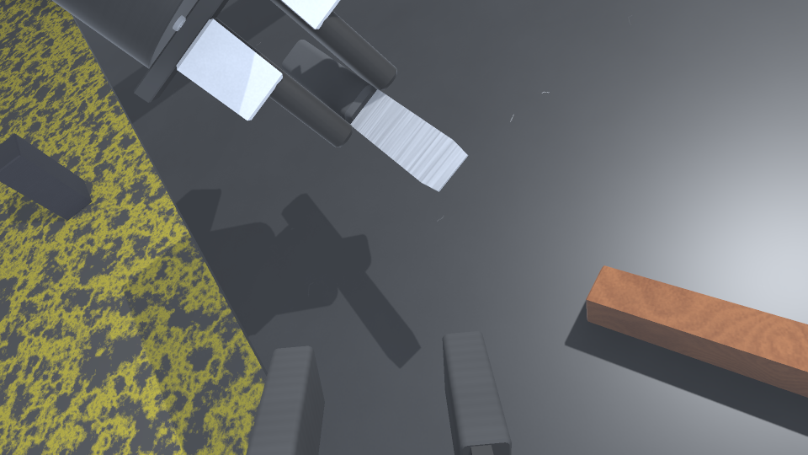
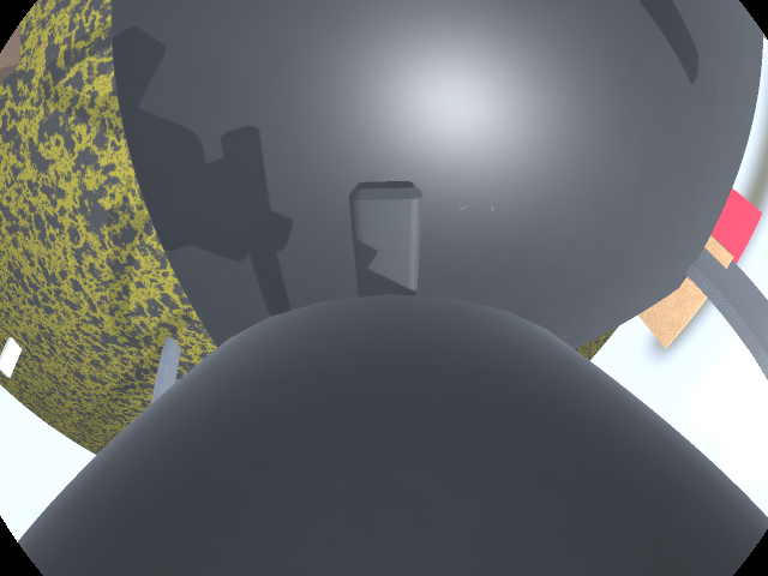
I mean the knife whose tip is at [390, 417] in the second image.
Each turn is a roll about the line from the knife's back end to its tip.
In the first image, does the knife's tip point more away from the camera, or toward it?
Toward
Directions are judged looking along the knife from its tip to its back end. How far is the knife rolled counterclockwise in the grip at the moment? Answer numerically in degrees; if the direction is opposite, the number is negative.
0
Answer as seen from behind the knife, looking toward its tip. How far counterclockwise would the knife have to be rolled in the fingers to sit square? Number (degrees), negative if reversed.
0
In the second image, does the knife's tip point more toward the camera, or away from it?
Away
